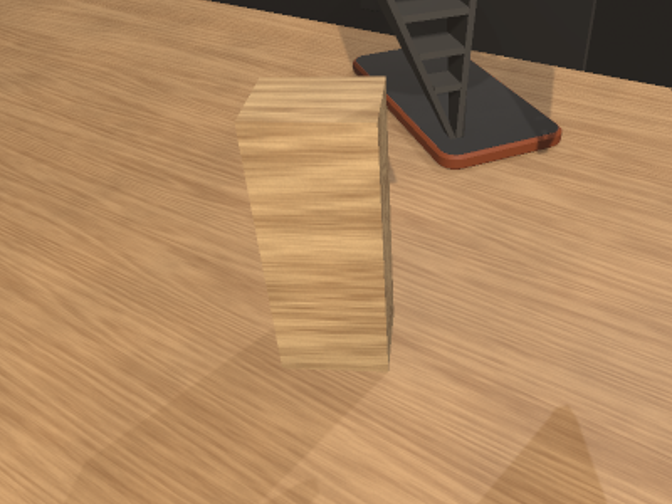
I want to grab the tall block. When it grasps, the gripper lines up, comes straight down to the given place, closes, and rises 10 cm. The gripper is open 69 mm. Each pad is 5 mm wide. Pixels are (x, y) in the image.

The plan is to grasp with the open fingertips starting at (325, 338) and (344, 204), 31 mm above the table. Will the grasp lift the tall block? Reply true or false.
true
